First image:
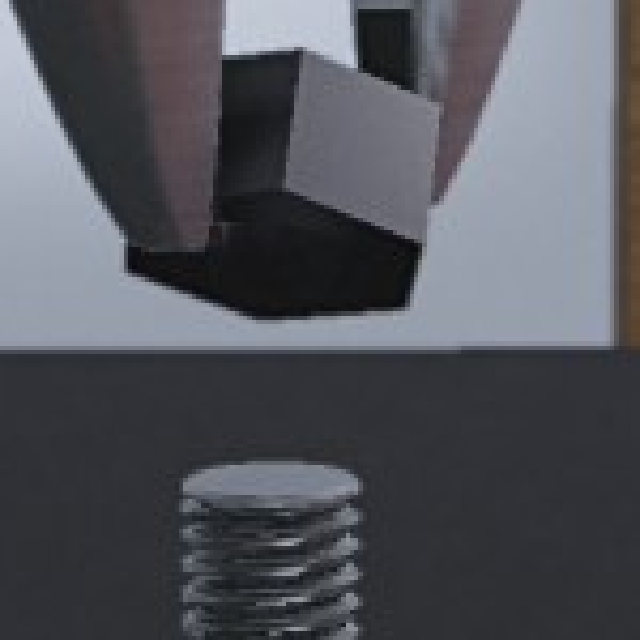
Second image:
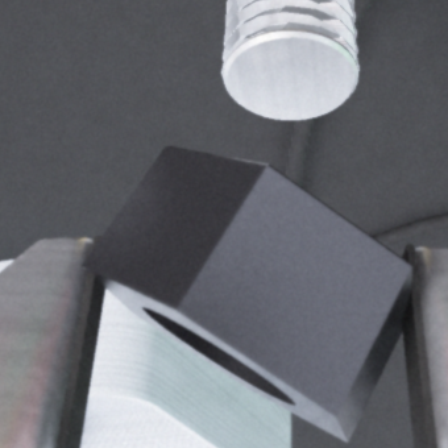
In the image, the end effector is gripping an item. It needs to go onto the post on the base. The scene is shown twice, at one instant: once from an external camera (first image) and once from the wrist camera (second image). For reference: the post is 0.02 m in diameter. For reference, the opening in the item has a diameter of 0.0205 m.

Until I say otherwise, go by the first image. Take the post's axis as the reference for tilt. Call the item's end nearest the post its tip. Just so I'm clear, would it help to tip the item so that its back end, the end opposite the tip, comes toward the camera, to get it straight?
Yes

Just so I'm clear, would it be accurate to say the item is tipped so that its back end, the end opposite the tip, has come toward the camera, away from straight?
No

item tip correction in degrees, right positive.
7

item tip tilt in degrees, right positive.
-7
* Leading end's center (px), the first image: (271, 260)
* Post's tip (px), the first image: (271, 479)
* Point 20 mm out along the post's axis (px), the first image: (271, 297)
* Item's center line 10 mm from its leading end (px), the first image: (282, 177)
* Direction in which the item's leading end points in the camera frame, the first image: [-0.09, 0.87, -0.48]
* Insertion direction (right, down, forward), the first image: [0.00, 1.00, 0.04]
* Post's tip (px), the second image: (290, 81)
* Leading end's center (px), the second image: (291, 230)
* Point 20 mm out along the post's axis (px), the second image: (291, 202)
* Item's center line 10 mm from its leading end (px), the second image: (249, 302)
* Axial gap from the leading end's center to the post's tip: 24.0 mm
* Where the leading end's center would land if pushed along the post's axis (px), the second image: (291, 81)
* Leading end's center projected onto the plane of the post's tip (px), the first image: (271, 479)
